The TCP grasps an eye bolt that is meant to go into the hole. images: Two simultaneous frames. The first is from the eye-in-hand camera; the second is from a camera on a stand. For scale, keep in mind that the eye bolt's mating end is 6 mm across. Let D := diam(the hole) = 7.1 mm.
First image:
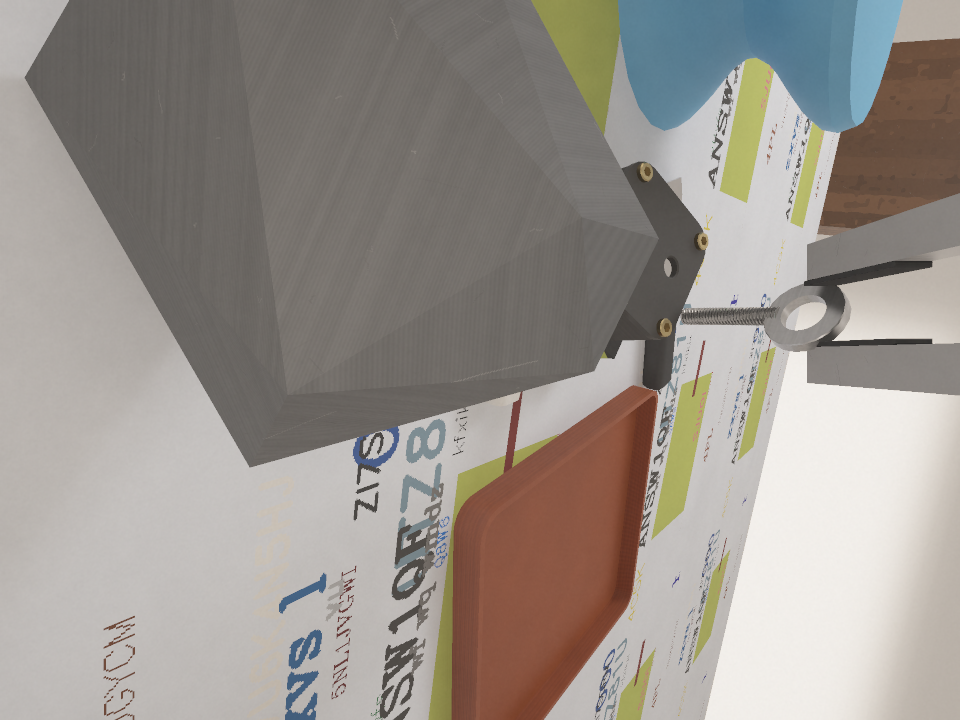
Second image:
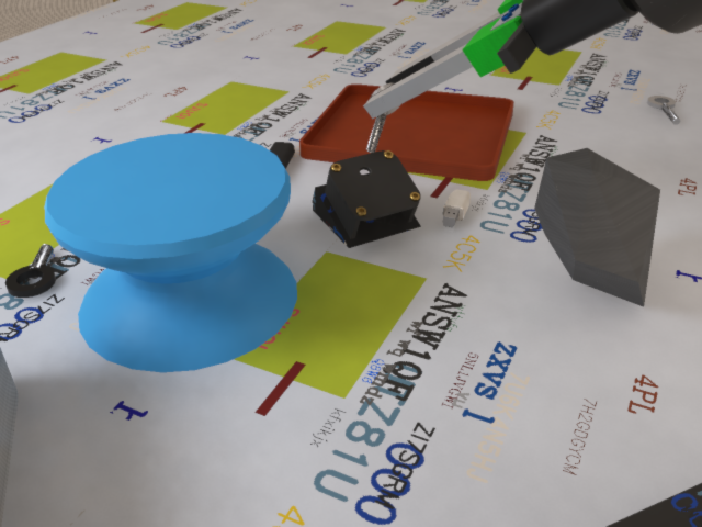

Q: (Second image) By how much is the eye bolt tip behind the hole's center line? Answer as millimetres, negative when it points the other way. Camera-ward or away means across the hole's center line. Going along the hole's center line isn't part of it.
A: 17.9

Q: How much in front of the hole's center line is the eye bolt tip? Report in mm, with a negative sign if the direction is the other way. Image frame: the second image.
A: -17.9

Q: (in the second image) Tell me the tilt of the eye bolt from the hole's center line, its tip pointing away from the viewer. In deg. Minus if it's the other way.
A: -3

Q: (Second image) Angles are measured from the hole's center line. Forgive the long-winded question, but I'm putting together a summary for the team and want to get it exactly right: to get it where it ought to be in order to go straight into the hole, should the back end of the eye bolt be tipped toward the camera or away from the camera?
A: Toward
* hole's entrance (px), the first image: x=671, y=267
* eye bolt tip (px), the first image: x=685, y=316
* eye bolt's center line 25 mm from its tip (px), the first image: x=752, y=316
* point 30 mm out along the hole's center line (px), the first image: x=753, y=255
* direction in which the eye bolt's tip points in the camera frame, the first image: [-0.56, -0.05, 0.83]
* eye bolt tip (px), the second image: x=371, y=150
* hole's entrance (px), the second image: x=365, y=171
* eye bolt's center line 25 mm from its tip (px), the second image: x=380, y=121
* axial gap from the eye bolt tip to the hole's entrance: 1.2 mm
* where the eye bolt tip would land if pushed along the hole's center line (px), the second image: x=370, y=151
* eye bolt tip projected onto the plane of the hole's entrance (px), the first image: x=682, y=316
